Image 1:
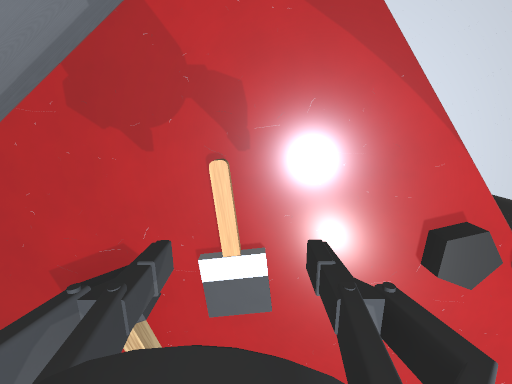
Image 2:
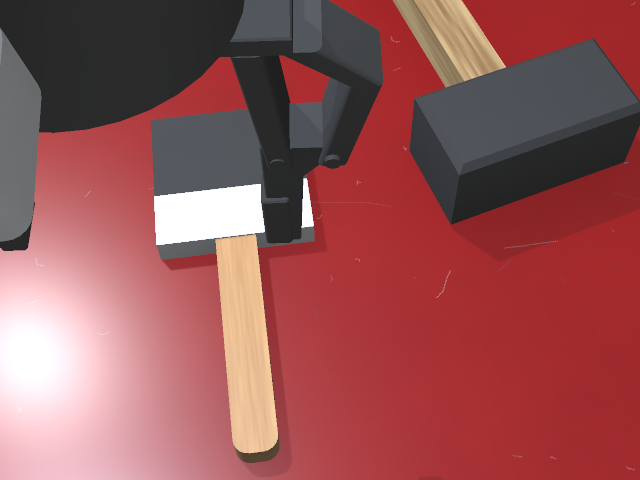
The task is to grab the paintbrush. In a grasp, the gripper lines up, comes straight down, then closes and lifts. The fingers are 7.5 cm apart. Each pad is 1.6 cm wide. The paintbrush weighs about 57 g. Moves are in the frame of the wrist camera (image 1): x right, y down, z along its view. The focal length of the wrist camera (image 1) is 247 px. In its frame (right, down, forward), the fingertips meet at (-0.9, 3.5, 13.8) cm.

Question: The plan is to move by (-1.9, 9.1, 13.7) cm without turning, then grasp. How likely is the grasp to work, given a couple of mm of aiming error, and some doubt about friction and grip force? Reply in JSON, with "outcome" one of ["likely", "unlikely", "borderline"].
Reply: {"outcome": "unlikely"}

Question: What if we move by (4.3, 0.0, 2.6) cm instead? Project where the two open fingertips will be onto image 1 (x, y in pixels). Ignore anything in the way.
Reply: (249, 245) and (362, 244)

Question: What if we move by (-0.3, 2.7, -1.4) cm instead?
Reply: (157, 315) and (306, 315)

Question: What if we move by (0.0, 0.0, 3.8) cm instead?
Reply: (190, 241) and (295, 241)
